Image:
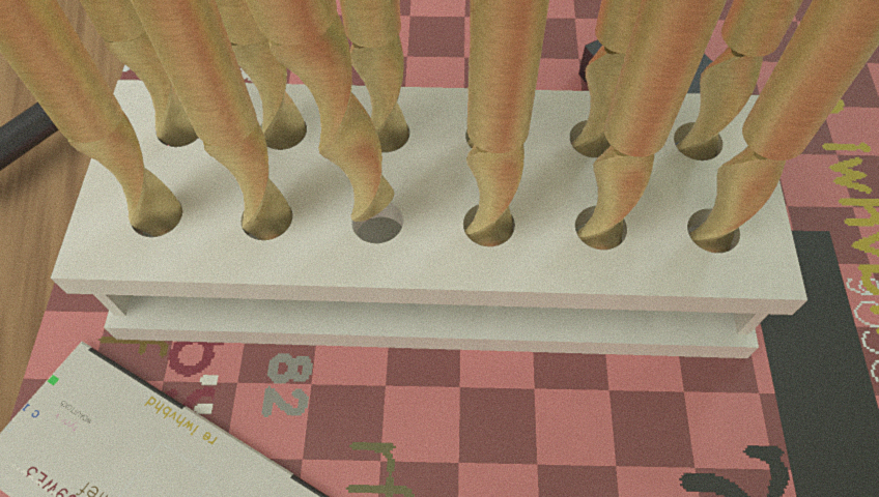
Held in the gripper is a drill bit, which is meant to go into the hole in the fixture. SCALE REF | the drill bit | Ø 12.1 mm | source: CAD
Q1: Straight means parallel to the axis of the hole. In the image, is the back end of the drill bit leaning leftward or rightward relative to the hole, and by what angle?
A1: Leftward, 5.6°
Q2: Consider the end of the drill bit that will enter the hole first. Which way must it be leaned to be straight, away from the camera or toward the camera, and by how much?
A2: Toward the camera, 5.7°
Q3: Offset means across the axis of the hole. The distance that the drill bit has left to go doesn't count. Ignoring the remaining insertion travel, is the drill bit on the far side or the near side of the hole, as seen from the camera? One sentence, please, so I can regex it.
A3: It is on the far side.
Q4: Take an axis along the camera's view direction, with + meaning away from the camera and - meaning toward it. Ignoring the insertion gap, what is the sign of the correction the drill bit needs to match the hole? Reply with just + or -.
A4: -
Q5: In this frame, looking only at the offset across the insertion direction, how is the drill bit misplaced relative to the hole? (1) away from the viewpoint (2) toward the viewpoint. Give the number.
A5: 1
